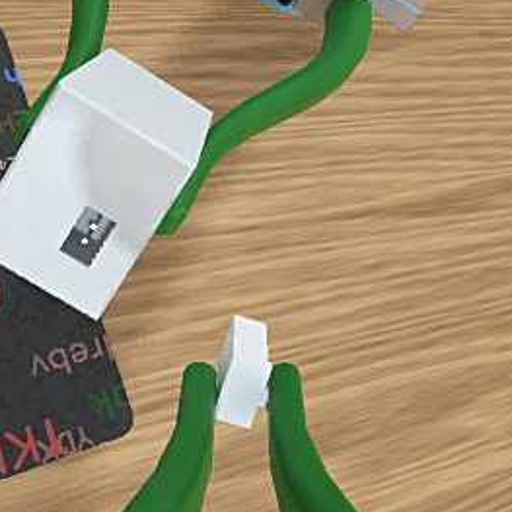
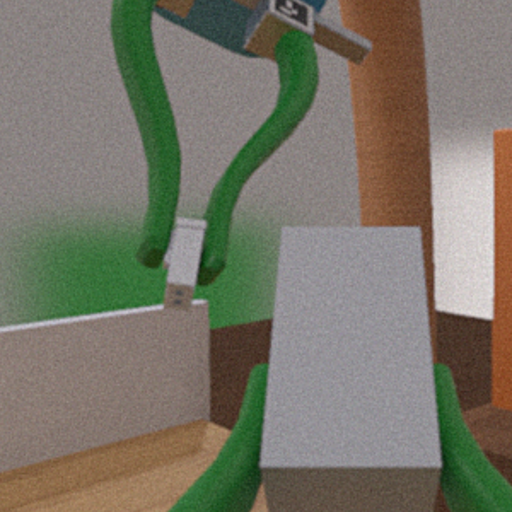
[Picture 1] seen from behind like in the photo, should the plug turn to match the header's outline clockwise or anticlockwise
clockwise
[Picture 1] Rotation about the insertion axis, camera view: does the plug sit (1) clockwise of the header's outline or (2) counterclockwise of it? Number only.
2
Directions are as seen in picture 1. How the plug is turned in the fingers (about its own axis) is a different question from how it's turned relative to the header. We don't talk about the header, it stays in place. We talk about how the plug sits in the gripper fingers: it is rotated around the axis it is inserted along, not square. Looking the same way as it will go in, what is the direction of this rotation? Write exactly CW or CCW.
CW
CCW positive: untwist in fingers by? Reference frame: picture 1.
+18°
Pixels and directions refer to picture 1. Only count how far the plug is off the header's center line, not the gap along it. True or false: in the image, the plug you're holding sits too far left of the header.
False
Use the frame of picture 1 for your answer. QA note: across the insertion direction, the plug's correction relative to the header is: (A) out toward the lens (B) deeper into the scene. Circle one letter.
A
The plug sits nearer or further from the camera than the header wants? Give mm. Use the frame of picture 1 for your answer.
Further, 10 mm.
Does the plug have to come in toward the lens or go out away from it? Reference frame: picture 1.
in
